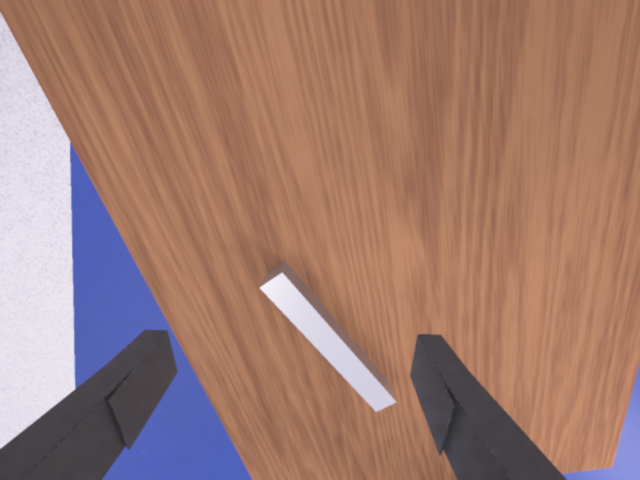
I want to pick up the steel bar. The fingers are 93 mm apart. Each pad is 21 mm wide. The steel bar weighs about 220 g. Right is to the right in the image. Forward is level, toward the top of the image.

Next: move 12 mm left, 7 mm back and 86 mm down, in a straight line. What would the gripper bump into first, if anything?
The table
